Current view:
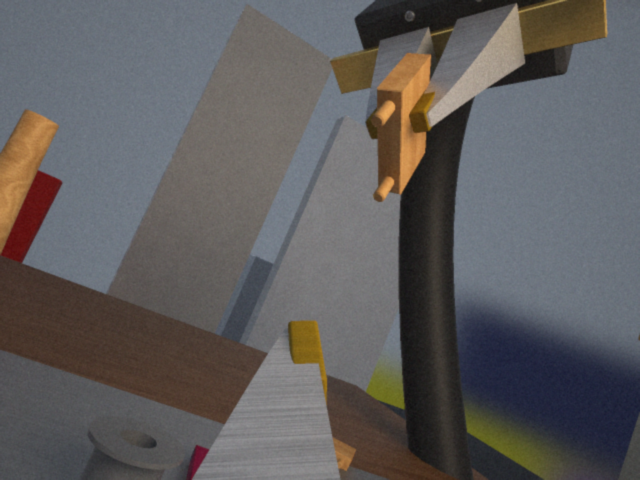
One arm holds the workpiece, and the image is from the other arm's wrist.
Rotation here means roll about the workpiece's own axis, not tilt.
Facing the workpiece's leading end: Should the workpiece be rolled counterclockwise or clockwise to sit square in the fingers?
Counterclockwise
